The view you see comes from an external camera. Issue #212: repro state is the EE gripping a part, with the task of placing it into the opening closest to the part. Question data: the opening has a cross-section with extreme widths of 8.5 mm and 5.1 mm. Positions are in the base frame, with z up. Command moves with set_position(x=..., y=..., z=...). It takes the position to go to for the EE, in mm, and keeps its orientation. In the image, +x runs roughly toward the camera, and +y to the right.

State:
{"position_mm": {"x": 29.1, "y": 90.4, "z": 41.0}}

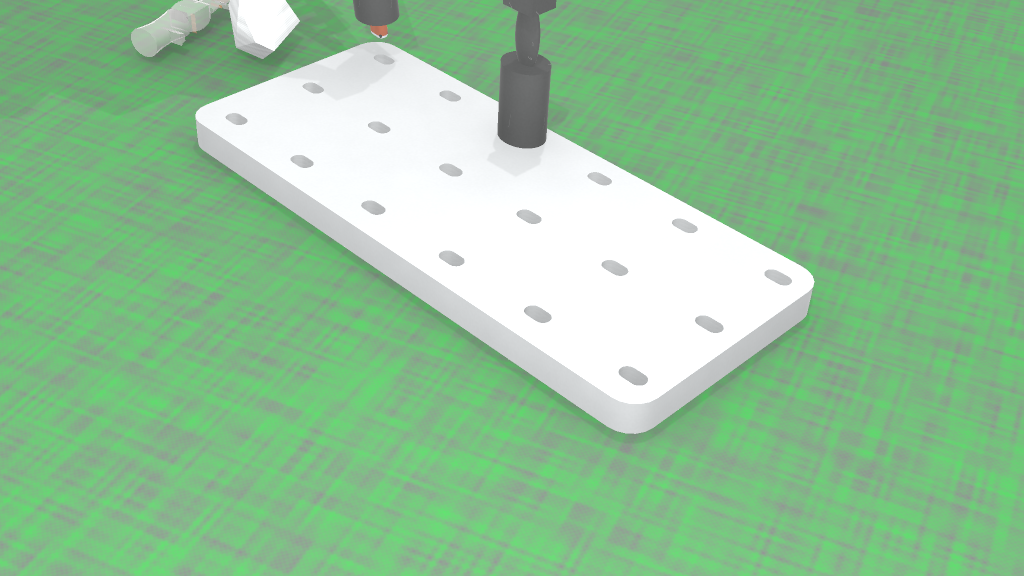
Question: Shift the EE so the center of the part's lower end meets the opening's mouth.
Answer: set_position(x=31.8, y=92.1, z=32.5)
